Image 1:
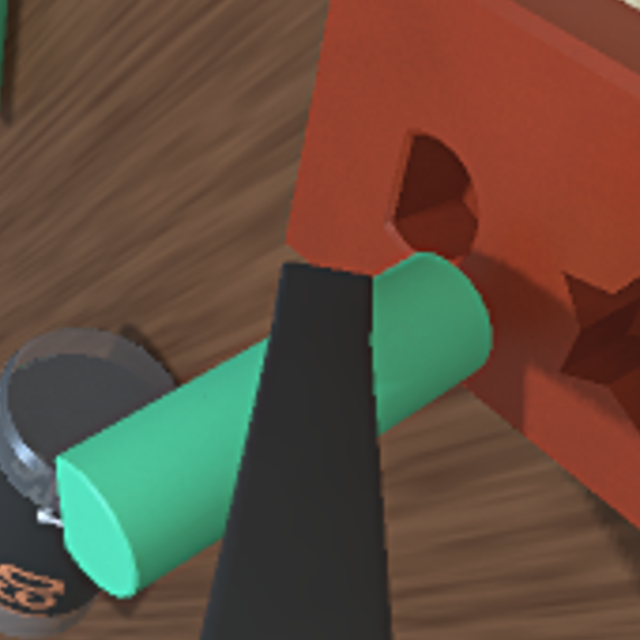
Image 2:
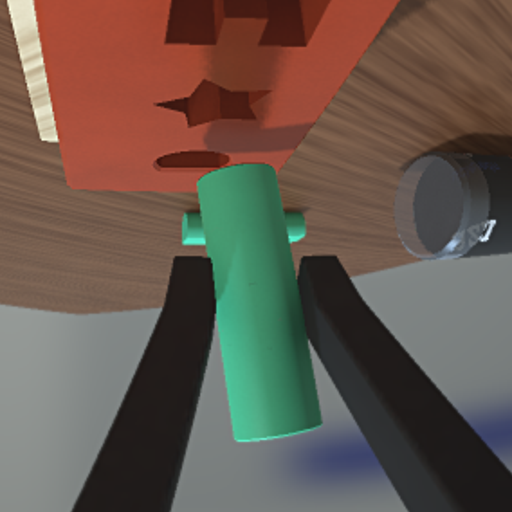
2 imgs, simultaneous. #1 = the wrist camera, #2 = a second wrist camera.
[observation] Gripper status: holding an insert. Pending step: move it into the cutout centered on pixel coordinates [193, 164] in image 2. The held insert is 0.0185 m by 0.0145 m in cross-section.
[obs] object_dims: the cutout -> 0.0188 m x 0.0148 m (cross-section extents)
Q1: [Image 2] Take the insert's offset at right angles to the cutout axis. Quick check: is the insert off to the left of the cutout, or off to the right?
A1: It's off to the right.
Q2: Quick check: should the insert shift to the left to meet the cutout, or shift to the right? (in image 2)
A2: It should shift to the left.
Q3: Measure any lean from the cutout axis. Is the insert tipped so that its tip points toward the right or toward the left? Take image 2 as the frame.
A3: Its tip points toward the left.
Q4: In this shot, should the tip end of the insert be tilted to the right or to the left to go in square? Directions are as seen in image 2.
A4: It should be tilted to the right.
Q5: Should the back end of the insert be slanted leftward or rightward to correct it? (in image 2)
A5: It should be slanted leftward.
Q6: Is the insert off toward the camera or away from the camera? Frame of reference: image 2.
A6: toward the camera
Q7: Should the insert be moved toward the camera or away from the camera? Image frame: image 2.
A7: away from the camera
